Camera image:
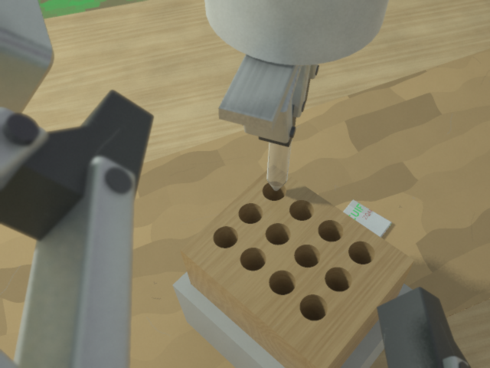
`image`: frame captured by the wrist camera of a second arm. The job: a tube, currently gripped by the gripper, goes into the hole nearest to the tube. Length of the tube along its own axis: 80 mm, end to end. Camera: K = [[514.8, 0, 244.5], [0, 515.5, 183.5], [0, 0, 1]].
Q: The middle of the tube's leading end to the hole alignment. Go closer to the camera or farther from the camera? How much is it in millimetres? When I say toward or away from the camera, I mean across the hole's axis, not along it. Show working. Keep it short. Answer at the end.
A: Bottom at (276, 188), hole at (274, 190)
Gap along the axis ≈ 3.4 mm
Pushed straight in, it lands at (276, 192)
Its miss has a component of 1.3 px closer to the camera
Scale that way ≈ 1.46 px/mm
Offset = 1.3 / 1.46 = 0.9 mm
Answer: 0.9 mm farther
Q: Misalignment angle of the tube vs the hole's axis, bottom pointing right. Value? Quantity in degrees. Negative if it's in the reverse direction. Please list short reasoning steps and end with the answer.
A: Bottom at (276, 188)
30 mm back along its center line: (279, 154)
If it were straight, that would be at (275, 154)
The difference has a component of 3.3 px right
At about 1.97 px/mm, that's 3.3 / 1.97 = 1.7 mm
Its rear end leans asin(1.7 / 30) = 3° that way, so its bottom points left
Answer: -3
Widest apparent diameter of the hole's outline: 24 px
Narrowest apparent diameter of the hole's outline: 19 px
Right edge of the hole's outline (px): (286, 190)
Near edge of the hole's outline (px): (274, 200)
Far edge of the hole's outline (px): (274, 181)
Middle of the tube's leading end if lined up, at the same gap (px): (274, 187)
